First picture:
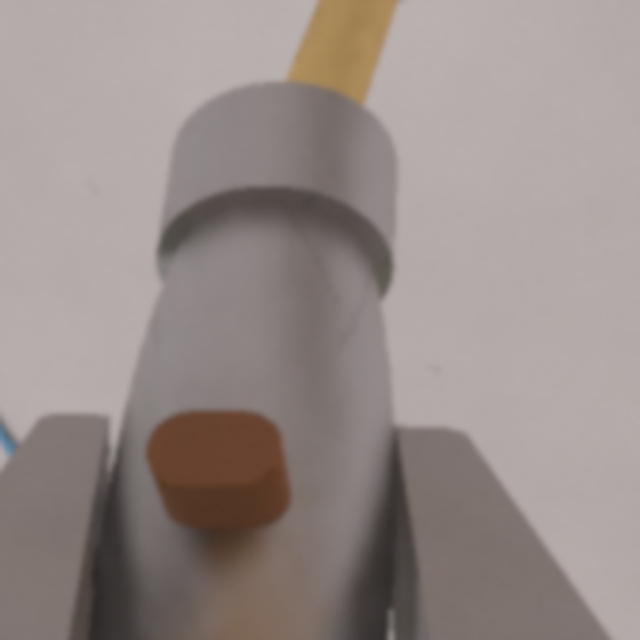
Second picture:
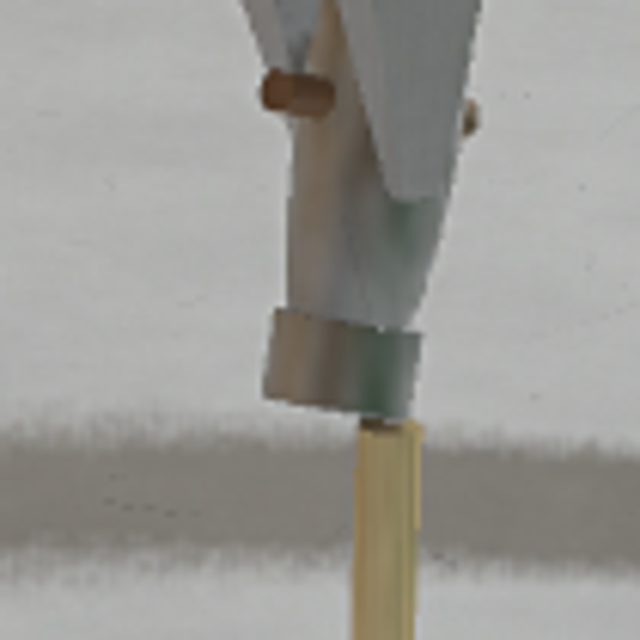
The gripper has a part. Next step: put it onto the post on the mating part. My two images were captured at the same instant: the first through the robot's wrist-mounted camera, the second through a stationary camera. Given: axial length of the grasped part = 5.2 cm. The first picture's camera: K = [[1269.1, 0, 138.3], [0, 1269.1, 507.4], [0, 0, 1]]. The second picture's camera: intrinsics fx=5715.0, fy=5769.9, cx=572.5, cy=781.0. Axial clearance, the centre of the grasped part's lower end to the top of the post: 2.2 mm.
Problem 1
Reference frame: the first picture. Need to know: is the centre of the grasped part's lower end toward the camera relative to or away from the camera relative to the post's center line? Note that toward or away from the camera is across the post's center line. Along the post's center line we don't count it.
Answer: Toward

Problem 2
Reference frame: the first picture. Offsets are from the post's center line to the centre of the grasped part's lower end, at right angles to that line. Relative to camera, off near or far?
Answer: Near

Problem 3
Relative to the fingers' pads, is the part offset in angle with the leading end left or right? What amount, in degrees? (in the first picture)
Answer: Right, 3 degrees

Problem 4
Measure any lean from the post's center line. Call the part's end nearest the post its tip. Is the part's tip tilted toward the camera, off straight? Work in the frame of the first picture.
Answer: Yes.

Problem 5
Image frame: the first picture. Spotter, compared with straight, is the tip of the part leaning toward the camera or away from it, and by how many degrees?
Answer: Toward the camera, 9°

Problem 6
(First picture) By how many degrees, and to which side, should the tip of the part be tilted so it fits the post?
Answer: 11° to the right

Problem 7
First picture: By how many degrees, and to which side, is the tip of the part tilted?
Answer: 11° to the left
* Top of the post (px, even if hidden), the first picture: [277, 218]
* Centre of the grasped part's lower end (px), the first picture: [283, 166]
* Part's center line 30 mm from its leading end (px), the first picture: [247, 529]
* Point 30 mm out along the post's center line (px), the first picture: [172, 500]
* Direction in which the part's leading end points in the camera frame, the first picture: [0.13, -0.87, 0.48]
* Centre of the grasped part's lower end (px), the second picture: [334, 408]
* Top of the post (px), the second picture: [389, 424]
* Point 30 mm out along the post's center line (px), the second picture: [398, 152]
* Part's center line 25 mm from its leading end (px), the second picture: [371, 177]
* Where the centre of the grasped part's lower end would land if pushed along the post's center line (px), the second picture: [334, 428]
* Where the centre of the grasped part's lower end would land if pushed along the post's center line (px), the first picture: [289, 149]
